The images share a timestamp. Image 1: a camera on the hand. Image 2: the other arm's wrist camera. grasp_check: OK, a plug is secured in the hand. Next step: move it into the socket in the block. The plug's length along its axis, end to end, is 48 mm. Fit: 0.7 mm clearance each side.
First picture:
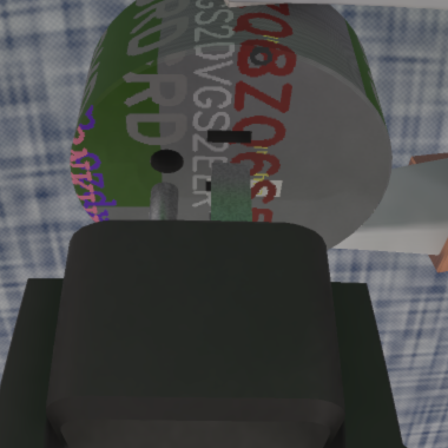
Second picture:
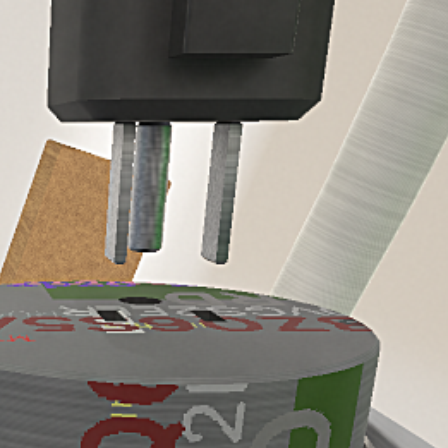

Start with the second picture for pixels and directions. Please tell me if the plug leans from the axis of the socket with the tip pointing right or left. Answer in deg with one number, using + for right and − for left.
0

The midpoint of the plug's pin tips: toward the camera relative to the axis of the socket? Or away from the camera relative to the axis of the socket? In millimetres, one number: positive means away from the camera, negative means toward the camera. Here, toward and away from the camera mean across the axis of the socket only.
0.0

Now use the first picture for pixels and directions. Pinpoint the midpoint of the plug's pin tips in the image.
(198, 189)

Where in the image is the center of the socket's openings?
(199, 161)

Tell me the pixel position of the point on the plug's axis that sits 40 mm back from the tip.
(195, 401)

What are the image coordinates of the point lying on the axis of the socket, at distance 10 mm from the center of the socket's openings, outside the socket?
(198, 202)

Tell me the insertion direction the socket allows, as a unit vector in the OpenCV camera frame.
[0.00, -0.87, 0.49]

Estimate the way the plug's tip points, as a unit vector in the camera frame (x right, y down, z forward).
[0.00, -0.87, 0.49]

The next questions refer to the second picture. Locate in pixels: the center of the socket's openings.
(150, 308)

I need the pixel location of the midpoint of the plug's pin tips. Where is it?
(154, 256)

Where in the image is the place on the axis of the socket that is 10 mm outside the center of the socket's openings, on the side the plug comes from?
(156, 233)

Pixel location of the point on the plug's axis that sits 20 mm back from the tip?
(167, 96)

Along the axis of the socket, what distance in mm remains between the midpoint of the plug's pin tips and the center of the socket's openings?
7.1 mm

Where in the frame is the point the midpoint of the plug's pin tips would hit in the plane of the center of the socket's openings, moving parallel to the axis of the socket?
(150, 308)

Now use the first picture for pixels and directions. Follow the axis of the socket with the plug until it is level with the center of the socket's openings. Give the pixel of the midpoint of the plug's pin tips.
(199, 161)
